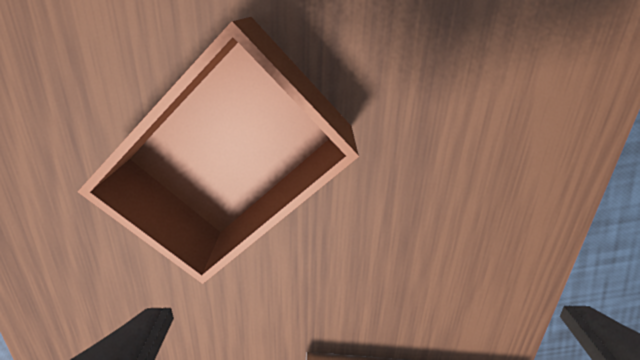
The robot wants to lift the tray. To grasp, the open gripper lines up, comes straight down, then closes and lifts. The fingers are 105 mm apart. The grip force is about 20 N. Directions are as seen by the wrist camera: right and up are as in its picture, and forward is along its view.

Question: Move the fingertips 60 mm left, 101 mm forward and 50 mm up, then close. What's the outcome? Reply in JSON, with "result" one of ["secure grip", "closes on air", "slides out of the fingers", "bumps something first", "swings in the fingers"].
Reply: {"result": "bumps something first"}

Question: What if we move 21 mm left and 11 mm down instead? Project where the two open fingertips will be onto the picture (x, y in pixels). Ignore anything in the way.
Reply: (95, 351) and (482, 349)
